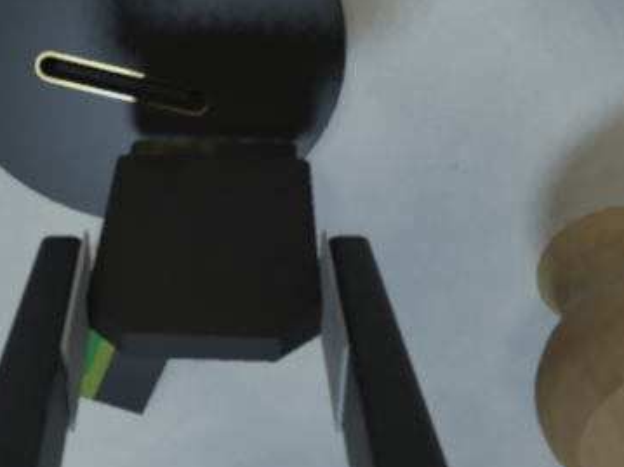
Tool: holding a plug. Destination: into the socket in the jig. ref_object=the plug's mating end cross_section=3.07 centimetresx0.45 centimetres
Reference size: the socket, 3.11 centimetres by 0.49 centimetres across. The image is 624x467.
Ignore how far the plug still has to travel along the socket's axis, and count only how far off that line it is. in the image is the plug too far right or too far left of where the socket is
too far right
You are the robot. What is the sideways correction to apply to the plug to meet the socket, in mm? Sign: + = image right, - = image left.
-18 mm
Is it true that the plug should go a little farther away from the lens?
No
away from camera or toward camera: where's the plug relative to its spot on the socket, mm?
away from camera, 8 mm
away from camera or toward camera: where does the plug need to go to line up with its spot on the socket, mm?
toward camera, 8 mm
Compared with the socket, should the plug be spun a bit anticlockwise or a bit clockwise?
clockwise
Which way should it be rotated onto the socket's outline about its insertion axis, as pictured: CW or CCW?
CW
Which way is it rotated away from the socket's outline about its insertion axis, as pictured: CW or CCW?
CCW
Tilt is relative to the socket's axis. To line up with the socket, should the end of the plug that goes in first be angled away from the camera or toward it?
away
